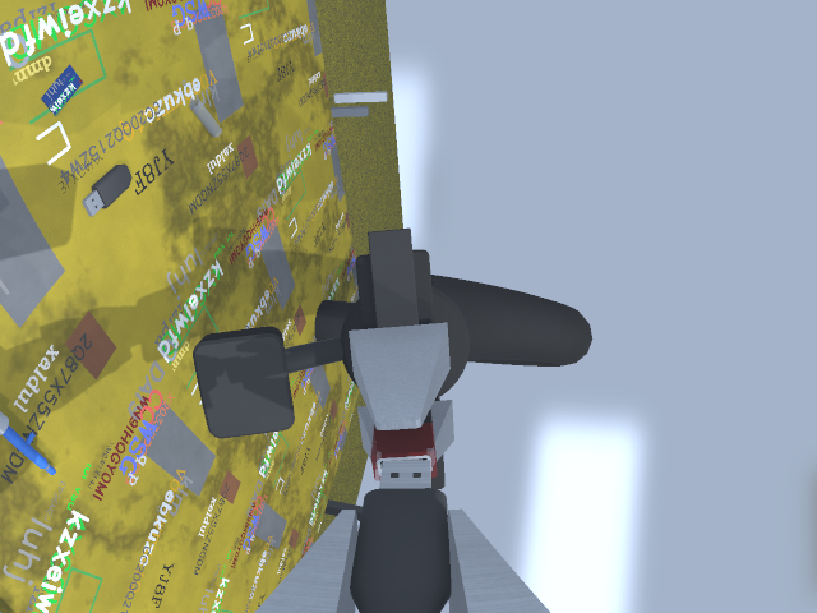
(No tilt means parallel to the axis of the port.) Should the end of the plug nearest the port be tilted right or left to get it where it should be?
left
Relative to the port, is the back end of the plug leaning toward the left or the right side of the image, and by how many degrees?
Toward the left side, 3 degrees
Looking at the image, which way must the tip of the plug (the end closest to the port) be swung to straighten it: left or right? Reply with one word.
left
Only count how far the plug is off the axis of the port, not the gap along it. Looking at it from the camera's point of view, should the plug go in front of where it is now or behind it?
behind
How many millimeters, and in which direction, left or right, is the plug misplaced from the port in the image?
1 mm, right
